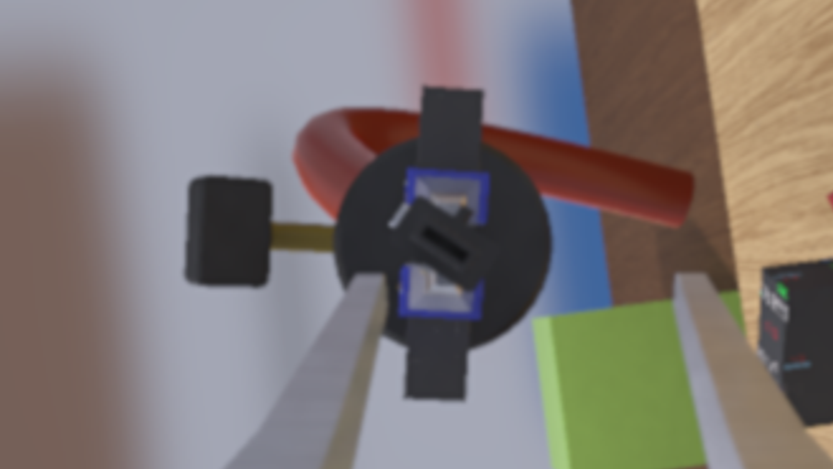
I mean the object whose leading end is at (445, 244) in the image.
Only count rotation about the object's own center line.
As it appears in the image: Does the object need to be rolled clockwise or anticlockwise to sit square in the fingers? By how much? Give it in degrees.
Anticlockwise, 30°
